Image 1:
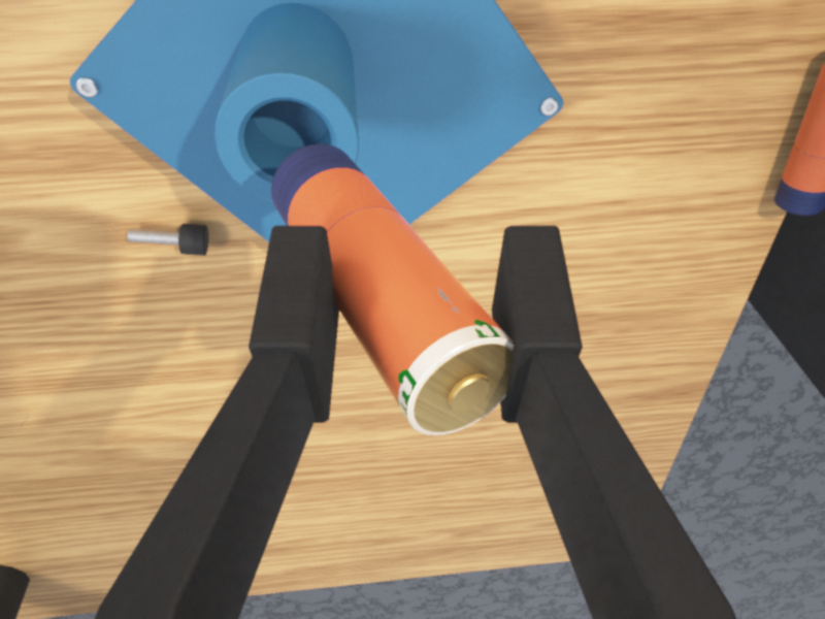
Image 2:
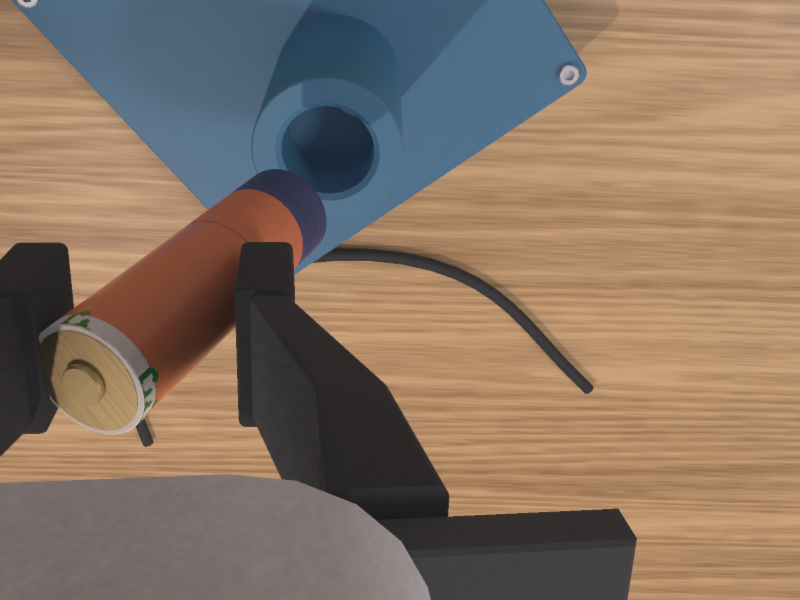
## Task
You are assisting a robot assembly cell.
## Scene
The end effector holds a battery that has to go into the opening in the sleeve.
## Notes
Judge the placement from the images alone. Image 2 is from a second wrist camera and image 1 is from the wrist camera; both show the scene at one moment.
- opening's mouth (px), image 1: (288, 144)
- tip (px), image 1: (314, 185)
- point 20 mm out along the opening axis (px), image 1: (283, 182)
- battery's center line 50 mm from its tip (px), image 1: (410, 314)
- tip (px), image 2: (284, 212)
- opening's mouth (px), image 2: (327, 153)
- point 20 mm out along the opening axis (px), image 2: (322, 186)
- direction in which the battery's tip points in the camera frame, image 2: [0.34, -0.47, 0.82]
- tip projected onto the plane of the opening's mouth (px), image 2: (295, 163)
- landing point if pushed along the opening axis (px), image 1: (316, 131)
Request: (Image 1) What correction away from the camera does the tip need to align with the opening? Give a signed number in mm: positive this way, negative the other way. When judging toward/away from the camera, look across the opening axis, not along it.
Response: 5
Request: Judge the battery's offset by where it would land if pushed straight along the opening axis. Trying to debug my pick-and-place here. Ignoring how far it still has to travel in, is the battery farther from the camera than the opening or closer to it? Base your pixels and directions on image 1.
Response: Closer
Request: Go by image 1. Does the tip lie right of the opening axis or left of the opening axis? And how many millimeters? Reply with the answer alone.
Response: right, 7 mm
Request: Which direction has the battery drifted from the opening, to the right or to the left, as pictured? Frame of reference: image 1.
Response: It has drifted to the right.
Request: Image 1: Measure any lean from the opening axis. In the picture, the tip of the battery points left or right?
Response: left
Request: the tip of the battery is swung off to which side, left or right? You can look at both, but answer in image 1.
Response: left
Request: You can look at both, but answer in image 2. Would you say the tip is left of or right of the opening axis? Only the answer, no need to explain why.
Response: left
